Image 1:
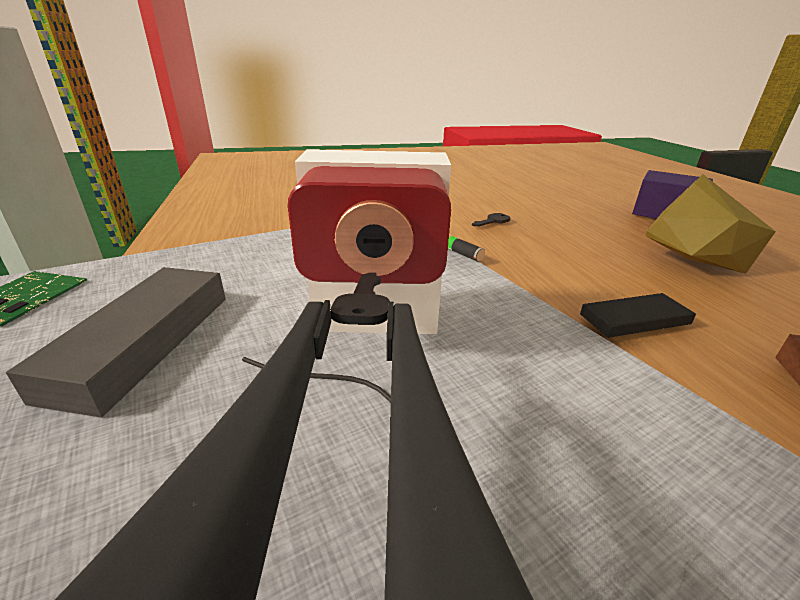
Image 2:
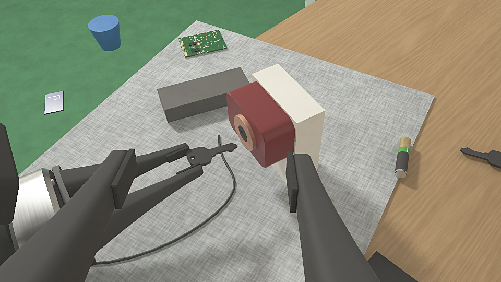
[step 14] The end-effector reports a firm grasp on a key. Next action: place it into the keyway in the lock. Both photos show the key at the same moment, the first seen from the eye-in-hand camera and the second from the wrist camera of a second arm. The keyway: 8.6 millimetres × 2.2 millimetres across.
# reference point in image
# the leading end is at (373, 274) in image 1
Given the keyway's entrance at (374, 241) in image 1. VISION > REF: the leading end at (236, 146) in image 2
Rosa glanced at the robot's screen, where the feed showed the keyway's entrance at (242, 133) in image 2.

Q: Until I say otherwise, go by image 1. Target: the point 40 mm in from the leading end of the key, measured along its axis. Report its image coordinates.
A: (358, 316)
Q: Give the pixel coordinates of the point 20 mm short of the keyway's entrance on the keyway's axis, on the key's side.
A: (370, 263)
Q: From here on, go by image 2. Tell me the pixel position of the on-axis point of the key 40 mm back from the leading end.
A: (191, 159)
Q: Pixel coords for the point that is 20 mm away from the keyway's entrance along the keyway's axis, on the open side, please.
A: (221, 143)
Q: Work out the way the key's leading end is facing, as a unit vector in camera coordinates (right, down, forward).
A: [0.89, -0.26, 0.38]
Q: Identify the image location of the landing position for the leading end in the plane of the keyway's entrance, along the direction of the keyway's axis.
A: (243, 142)
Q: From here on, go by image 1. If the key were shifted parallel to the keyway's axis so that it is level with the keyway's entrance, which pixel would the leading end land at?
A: (373, 267)
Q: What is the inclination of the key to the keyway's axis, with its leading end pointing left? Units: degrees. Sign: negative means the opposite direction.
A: -4
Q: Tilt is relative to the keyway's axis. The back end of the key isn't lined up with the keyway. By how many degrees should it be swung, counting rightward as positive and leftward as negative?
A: +4°
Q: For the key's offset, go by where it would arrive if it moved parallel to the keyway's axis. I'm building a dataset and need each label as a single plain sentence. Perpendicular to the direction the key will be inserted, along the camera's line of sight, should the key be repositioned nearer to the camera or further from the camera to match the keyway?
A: It should be repositioned nearer to the camera.
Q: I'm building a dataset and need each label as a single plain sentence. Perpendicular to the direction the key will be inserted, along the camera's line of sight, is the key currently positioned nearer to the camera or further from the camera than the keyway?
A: It is positioned further from the camera.
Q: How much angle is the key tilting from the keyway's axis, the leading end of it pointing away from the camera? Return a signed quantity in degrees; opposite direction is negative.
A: 8
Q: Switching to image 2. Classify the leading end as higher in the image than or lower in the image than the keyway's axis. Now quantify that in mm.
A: lower, 7.2 mm
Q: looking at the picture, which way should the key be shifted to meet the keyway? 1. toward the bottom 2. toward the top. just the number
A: 2
